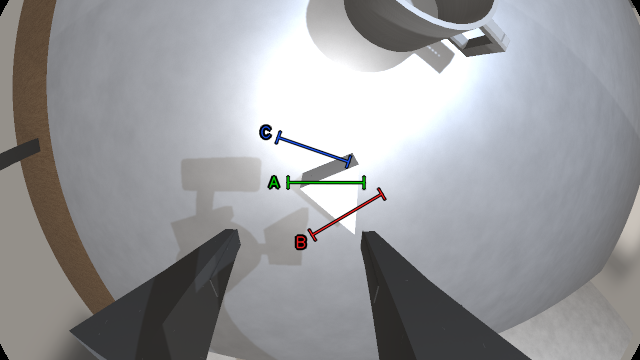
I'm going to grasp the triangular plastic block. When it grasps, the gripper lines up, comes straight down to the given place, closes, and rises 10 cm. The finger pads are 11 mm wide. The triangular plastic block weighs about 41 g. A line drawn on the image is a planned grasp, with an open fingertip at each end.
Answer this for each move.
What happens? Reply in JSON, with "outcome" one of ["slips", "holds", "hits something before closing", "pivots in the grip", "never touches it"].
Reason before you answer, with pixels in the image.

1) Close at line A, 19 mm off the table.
Open fingertips: (288, 182) and (364, 182)
Way in: clear.
The fingers overlap it by 15 mm from their tips.
Width at the pads: 43 mm
Once gripped, the pads press on it head-on.
Weight: about 41 g
Center of mass: (336, 188), 11 mm horizontally from the middle of where it's gripped
The pads can hold that.
Answer: {"outcome": "holds"}
